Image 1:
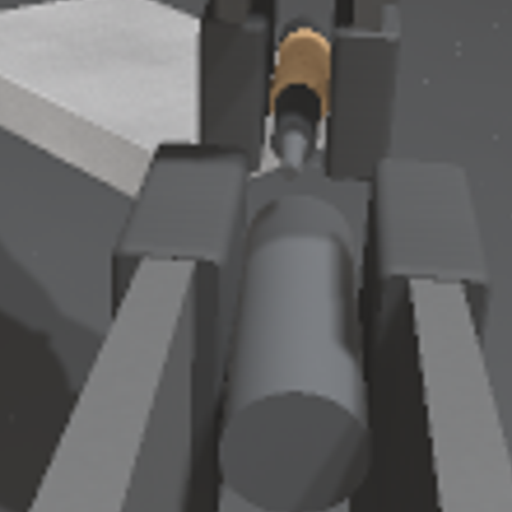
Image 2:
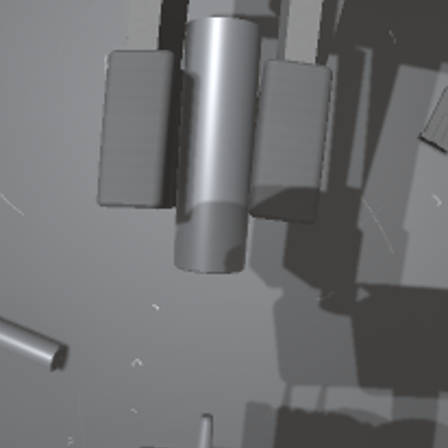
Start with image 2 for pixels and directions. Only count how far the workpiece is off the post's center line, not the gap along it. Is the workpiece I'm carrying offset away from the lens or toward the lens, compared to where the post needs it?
It's offset toward the lens.

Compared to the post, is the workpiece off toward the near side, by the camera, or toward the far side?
Toward the near side, 3 mm.

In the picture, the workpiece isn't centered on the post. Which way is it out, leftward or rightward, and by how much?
Leftward, 2 mm

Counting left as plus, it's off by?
2 mm

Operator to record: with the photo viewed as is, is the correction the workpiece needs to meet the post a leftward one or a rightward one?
Rightward

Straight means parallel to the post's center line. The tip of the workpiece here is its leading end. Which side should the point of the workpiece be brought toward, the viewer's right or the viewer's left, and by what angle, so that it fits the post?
The viewer's left, 2°

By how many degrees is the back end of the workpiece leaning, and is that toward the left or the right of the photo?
2°, toward the left.

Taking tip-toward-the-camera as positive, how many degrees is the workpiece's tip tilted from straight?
-3 degrees
